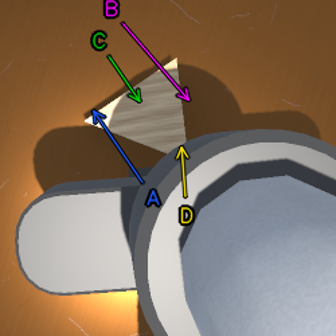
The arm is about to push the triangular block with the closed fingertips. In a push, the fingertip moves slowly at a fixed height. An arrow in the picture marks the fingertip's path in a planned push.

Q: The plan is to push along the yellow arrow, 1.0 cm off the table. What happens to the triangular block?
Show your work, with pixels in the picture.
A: The push goes from (185, 196) to (181, 147).
In the picture, it goes mostly up.
The center of mass is at (148, 114).
The push's line passes right of the center of mass.
Pushing up, right of the center of mass, turns it counterclockwise.
Answer: It slides, and turns counterclockwise by about 15° (seen from above).
